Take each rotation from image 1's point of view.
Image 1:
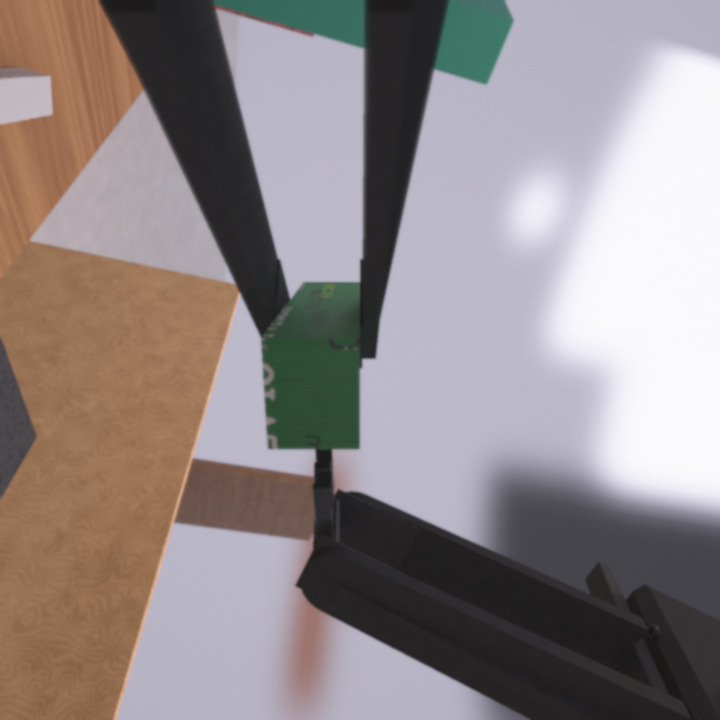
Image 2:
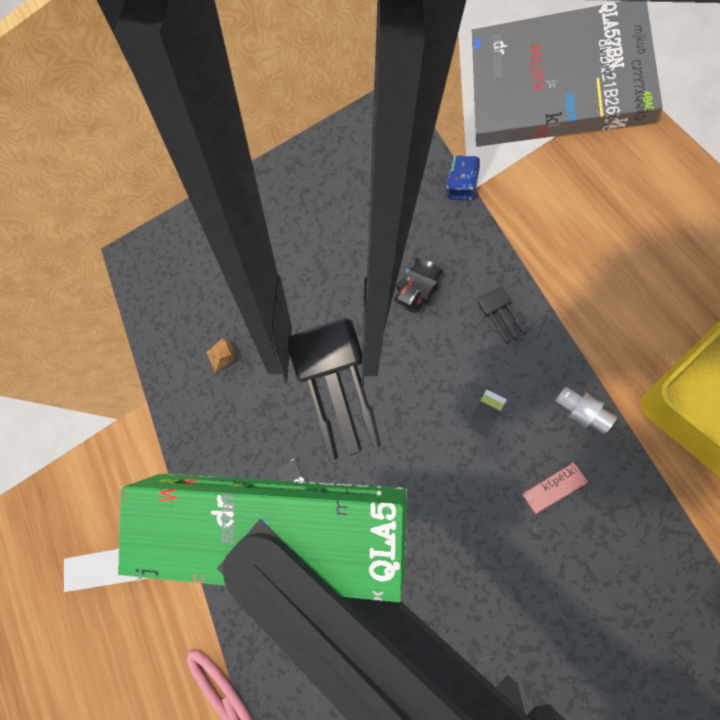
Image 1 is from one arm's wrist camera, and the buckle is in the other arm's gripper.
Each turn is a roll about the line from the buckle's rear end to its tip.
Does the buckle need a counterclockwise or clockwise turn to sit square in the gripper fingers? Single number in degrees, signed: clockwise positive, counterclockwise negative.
11

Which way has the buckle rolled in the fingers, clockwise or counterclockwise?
counterclockwise
